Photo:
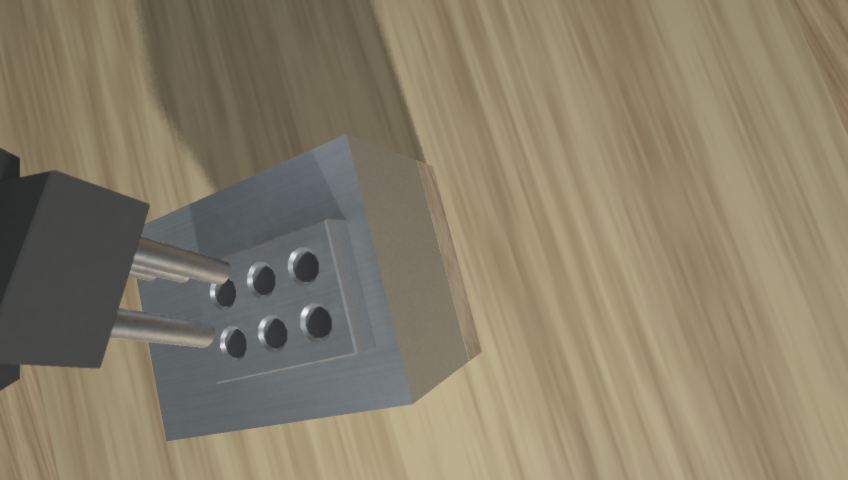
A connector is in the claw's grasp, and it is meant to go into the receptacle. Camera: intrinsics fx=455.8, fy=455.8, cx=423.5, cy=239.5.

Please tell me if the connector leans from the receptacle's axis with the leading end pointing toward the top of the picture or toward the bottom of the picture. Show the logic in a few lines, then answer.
Leading end at [177, 300]
20 mm back along its center line: [67, 279]
If it were straight, that would be at [69, 314]
The difference has a component of 36.1 px toward the top of the picture
At about 5.96 px/mm, that's 36.1 / 5.96 = 6.1 mm
Its rear end leans asin(6.1 / 20) = 18° that way, so its leading end points toward the bottom of the picture
Answer: Down
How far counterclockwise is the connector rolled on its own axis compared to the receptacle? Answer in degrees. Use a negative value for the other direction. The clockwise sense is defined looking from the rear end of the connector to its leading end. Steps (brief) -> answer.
Across its leading end, its midline runs from [167, 337] to [187, 264]
Matched to the receptacle, that would run from [173, 337] to [181, 265]
So it's rolled about 16° clockwise
Answer: -16
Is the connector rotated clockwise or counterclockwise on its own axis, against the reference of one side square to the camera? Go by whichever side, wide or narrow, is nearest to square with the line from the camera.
Counterclockwise
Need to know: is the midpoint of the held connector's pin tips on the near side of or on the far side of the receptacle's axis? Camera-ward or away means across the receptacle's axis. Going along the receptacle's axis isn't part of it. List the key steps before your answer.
Leading end at [177, 300], receptacle at [266, 306]
Gap along the axis ≈ 12.2 mm
Pushed straight in, it lands at [225, 293]
Its miss has a component of 39.5 px to the far side
Scale that way ≈ 3.35 px/mm
Offset = 39.5 / 3.35 = 11.8 mm
Answer: Far side
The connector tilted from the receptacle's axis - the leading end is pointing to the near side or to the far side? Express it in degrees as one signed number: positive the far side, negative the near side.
-4
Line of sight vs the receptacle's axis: 44°
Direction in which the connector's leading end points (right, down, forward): [0.49, 0.29, 0.82]
